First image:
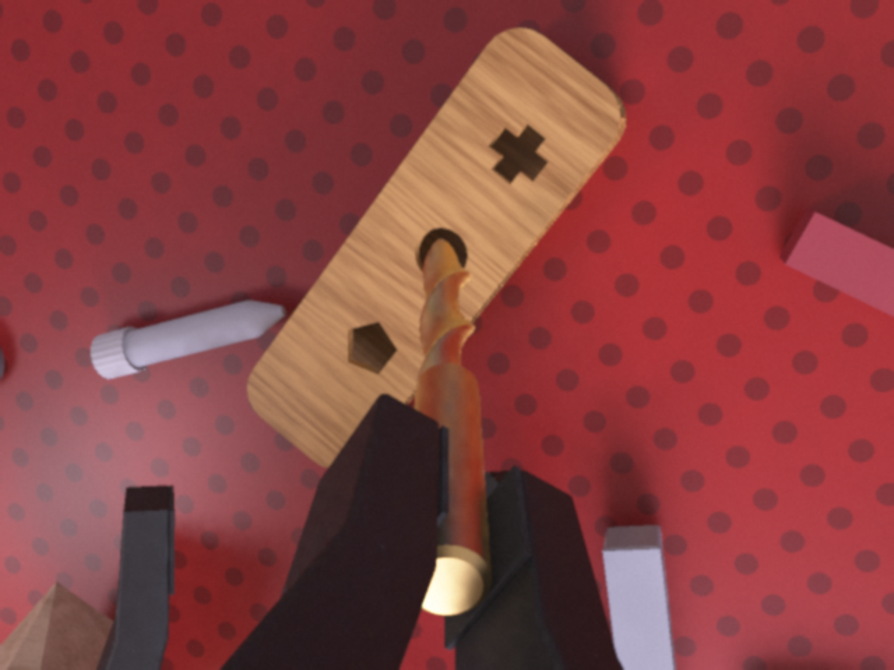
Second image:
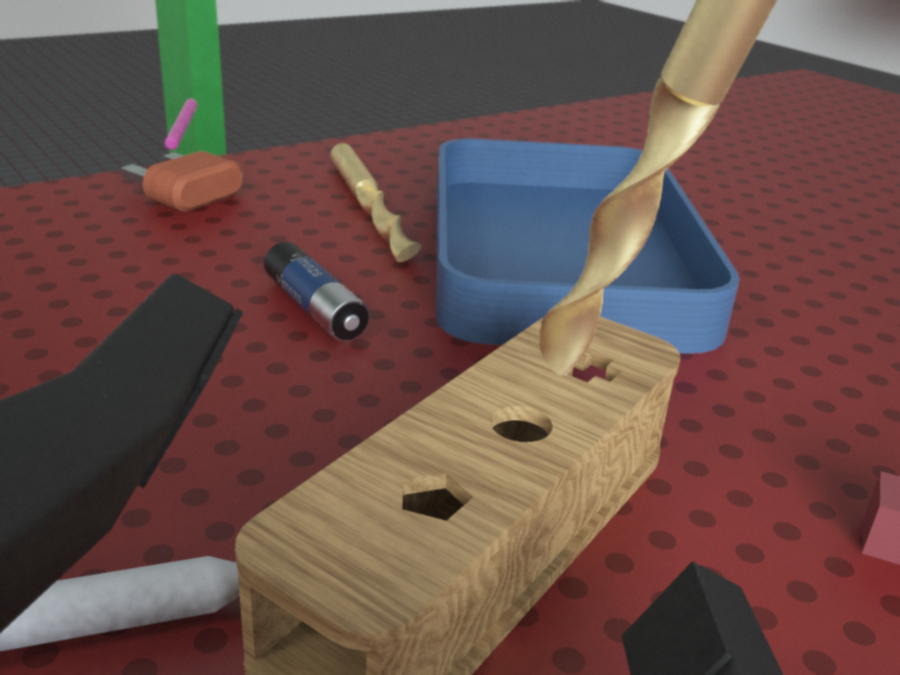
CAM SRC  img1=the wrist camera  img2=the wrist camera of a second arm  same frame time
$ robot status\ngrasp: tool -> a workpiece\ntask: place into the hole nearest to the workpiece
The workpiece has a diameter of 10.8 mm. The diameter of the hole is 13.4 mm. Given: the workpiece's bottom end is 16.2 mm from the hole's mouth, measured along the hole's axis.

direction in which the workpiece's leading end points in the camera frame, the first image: [0.00, -0.43, 0.90]

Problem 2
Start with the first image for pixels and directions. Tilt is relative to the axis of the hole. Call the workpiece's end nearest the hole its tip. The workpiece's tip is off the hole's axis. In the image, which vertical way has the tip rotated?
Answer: Up
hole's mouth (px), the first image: (441, 254)
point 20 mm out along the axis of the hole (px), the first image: (421, 265)
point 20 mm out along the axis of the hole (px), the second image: (530, 342)
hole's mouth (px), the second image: (521, 423)
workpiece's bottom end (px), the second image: (553, 357)
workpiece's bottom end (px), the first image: (446, 259)
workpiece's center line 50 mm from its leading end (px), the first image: (447, 356)

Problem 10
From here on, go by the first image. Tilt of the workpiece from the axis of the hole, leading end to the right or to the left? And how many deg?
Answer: left, 13°

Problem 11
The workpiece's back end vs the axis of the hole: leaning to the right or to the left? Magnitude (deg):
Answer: right, 13°
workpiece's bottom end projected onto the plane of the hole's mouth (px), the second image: (544, 421)
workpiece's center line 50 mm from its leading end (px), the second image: (657, 154)
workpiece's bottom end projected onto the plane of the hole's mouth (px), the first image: (461, 251)

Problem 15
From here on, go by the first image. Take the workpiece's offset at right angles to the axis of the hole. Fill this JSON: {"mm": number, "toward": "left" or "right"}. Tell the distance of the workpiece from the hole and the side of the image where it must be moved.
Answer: {"mm": 5.1, "toward": "left"}

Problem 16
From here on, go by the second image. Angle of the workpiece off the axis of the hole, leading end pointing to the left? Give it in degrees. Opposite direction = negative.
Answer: +15

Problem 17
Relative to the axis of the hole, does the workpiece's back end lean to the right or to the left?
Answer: right
